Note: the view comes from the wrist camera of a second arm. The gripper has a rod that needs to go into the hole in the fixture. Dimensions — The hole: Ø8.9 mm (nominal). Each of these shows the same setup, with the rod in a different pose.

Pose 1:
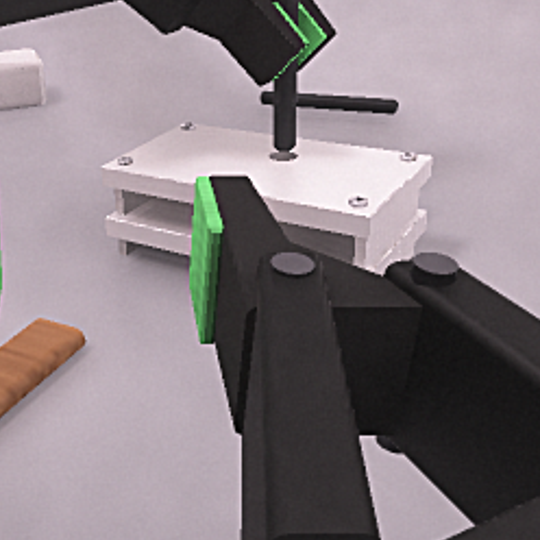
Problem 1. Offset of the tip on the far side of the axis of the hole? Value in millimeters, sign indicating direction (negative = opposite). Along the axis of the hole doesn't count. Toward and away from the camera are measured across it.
0

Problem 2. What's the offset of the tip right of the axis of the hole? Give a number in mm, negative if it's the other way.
0

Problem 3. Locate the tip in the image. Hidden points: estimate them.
(284, 149)

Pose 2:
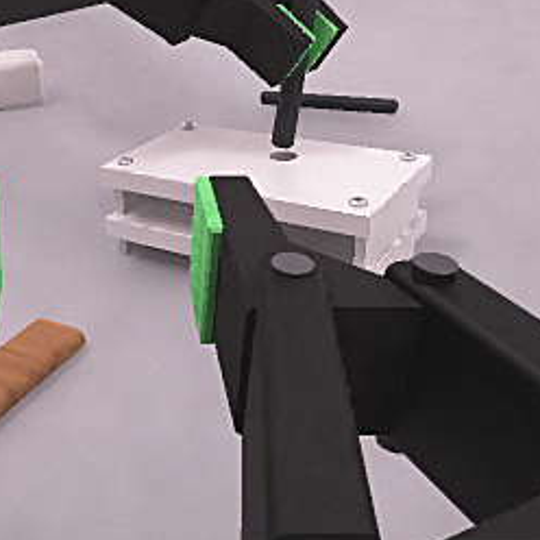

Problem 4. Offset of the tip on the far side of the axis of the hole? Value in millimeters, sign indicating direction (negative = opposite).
0

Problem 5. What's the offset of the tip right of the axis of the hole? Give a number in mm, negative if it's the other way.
0

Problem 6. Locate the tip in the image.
(281, 147)

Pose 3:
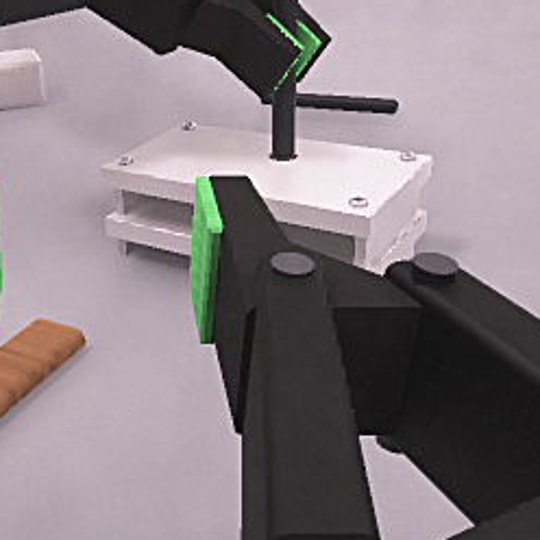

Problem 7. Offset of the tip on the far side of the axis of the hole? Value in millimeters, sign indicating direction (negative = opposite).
0

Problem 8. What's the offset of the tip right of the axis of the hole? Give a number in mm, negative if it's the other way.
0

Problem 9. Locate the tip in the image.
(283, 155)

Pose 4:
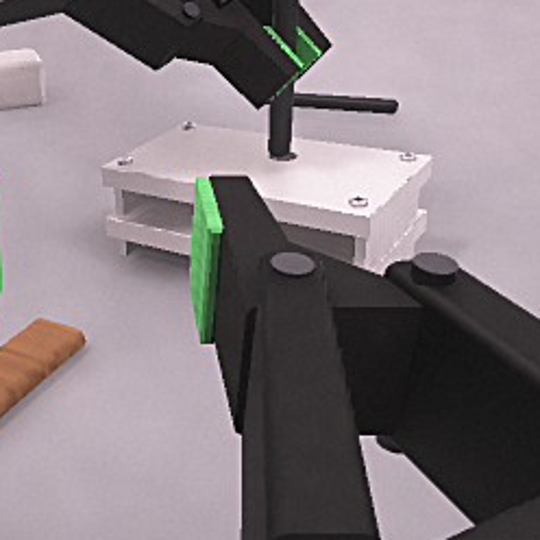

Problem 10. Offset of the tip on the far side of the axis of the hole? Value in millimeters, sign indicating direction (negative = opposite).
0

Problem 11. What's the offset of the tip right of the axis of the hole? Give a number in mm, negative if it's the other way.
-1

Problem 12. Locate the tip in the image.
(279, 153)
